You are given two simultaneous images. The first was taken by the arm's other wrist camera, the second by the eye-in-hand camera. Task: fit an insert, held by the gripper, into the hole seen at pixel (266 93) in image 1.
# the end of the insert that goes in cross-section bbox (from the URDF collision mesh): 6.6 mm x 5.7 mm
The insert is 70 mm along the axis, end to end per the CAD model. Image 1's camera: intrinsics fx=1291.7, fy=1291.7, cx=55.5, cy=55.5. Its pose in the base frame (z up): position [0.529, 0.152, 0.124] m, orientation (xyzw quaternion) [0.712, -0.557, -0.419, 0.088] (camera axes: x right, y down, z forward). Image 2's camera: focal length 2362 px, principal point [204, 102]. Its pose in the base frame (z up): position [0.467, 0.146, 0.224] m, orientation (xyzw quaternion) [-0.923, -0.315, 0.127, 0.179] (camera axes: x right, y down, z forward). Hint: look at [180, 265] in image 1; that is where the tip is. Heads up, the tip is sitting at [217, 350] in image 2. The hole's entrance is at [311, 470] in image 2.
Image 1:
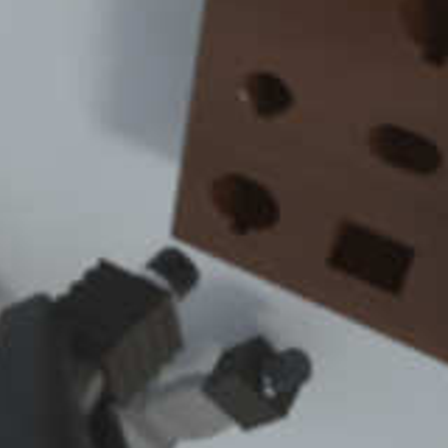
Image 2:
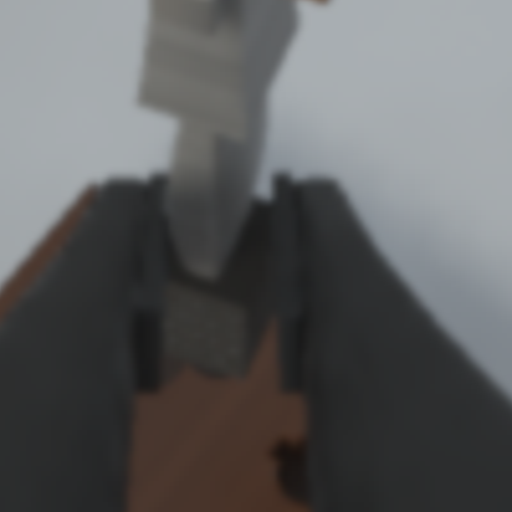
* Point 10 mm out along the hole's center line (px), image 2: [302, 440]
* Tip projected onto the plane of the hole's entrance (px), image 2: [247, 430]
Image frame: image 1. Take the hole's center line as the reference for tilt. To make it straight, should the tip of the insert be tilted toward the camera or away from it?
The tip should be tilted 4° away from the camera.
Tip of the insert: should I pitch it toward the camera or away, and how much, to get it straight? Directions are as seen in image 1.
Away, 4°
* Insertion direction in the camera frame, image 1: [0.50, -0.59, 0.63]
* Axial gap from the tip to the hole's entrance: 23 mm
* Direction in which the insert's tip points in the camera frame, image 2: [0.00, 0.57, 0.82]
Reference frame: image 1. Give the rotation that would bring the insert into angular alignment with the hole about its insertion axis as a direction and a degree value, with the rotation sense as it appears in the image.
clockwise 18 deg
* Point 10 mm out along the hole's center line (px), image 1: [232, 146]
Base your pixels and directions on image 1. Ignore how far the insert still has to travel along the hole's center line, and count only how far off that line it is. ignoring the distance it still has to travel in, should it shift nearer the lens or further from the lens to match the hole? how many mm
nearer the lens, 7 mm
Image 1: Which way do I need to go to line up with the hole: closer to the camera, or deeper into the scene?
Closer to the camera.
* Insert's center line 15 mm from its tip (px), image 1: [94, 349]
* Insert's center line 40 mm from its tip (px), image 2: [219, 71]
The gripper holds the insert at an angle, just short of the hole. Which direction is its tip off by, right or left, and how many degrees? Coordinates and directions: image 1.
Right, 12 degrees
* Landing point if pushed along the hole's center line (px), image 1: [262, 135]
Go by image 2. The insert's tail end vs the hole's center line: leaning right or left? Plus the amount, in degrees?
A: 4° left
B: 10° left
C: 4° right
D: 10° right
D
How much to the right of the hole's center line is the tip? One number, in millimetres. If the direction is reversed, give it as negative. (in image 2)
-4
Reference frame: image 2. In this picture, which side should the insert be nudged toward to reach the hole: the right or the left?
It should be nudged toward the right.
